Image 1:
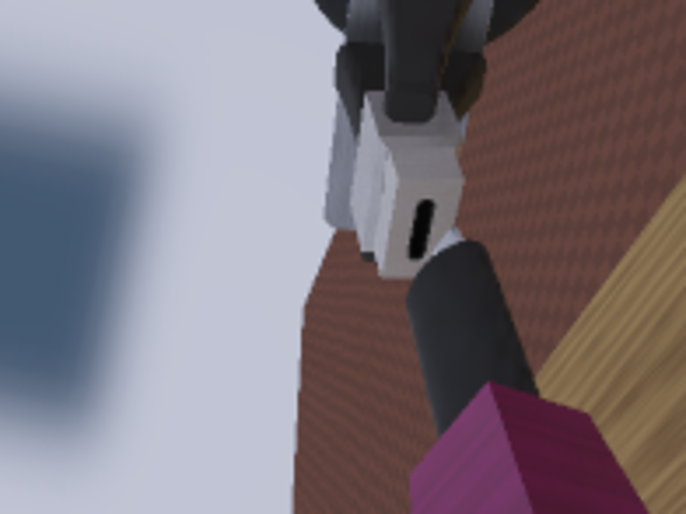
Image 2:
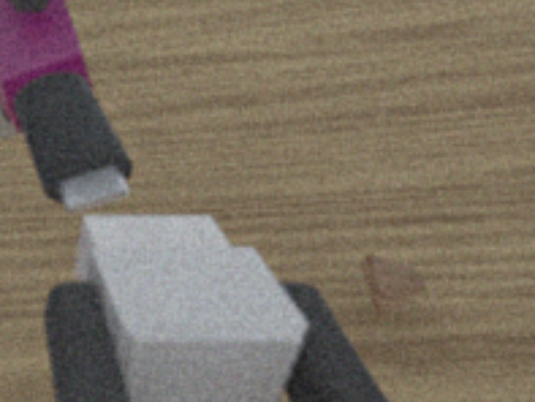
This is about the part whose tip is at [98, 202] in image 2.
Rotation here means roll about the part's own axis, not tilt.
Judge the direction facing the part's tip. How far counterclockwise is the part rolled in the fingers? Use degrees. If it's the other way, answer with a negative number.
20

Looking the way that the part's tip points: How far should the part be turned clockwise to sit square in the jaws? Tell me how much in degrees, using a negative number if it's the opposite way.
-20

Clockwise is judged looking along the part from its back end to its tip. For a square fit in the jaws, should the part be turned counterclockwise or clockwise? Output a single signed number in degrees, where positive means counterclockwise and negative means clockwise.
20

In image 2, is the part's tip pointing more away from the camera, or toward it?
Toward

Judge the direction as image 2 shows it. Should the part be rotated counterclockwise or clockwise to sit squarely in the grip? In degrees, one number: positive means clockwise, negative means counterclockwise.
20
